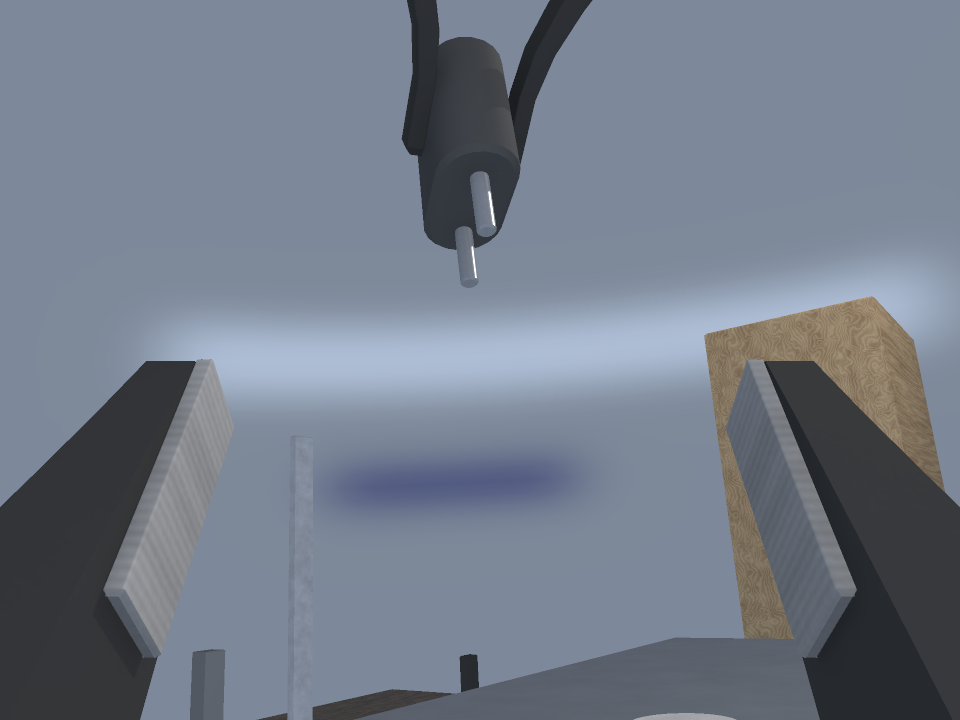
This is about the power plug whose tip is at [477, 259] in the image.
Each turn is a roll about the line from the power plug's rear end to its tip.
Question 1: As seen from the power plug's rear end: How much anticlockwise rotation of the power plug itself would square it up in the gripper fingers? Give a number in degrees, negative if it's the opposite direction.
5.7
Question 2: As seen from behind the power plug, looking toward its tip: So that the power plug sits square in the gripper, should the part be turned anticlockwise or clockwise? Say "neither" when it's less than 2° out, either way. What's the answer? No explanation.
anticlockwise
